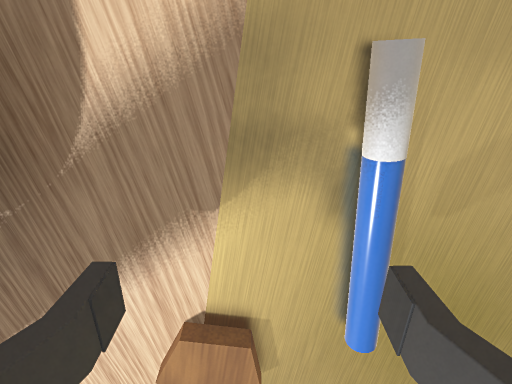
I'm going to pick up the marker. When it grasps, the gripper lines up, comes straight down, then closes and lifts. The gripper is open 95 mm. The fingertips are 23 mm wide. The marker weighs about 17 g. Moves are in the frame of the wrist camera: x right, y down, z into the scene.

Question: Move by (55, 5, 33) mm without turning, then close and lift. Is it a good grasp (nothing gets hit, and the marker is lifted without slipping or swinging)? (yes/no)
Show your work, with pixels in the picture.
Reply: Open fingertips: (268, 276) and (470, 278)
Their height above the table: 7 mm
Way in: clear.
The fingers overlap it by 9 mm from their tips.
Width at the pads: 17 mm
Once gripped, the pads press on it head-on.
Weight: about 17 g
Center of mass: (375, 221), 31 mm horizontally from the middle of where it's gripped
The pads can hold that.
Answer: yes

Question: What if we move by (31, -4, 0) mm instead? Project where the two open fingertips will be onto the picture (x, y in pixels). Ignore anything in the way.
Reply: (206, 276) and (467, 280)

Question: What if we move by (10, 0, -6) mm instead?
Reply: (144, 292) and (419, 295)

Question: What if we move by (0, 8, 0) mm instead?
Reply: (120, 308) and (381, 312)
